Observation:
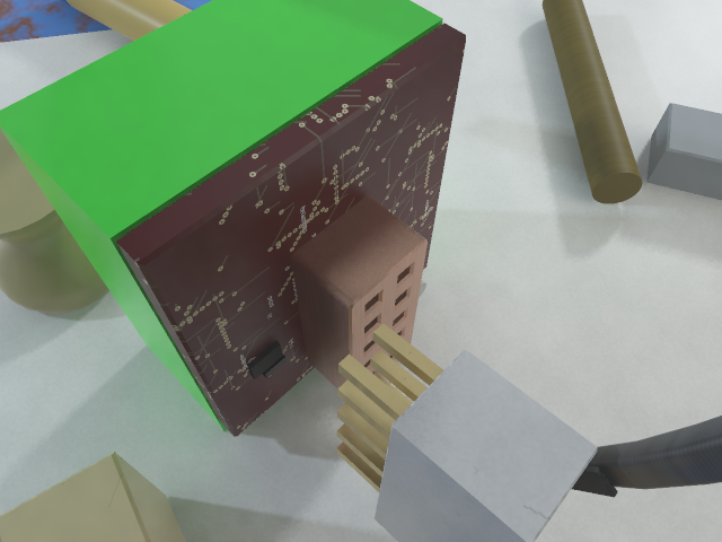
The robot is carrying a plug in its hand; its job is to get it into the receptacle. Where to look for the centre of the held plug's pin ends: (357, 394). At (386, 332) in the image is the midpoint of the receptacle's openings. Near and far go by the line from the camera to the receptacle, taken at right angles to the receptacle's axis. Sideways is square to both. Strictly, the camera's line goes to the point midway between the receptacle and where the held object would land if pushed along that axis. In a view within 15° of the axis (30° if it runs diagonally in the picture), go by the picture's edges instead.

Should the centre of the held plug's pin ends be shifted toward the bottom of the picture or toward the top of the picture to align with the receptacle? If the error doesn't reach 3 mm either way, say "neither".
Up
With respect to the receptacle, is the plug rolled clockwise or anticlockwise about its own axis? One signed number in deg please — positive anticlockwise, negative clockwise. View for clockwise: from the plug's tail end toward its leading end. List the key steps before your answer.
Across its leading end, its midline runs from (337, 414) to (376, 376)
Matched to the receptacle, that would run from (337, 415) to (376, 374)
So it's rolled about 6° clockwise
Final answer: -6
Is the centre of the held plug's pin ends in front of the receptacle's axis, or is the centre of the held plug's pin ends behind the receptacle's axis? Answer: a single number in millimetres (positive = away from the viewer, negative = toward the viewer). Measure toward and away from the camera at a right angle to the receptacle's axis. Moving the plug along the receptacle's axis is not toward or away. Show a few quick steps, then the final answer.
Leading end at (357, 394), receptacle at (386, 332)
Gap along the axis ≈ 5.5 mm
Pushed straight in, it lands at (336, 374)
Its miss has a component of 9.6 px toward the viewer
Scale that way ≈ 1.58 px/mm
Offset = 9.6 / 1.58 = 6.1 mm
Final answer: -6.1
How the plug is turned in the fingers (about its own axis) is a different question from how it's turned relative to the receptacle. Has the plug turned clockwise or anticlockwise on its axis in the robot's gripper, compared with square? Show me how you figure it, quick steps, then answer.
Across its leading end, its midline runs from (337, 414) to (376, 376)
Square in the fingers, that would run from (337, 415) to (376, 374)
So it's rolled about 6° clockwise
Final answer: Clockwise
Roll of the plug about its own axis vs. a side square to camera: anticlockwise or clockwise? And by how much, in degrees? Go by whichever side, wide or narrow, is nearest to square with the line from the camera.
Clockwise, 22 degrees
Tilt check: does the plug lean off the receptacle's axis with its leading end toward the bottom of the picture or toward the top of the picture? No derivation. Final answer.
Down
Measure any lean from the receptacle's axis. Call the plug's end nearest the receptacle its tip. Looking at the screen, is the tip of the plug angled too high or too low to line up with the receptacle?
Too low
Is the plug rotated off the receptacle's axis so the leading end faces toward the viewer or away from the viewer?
Away
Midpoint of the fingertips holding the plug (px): (480, 510)
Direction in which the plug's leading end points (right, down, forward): [-0.73, -0.54, 0.41]
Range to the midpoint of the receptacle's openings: 11.6 cm
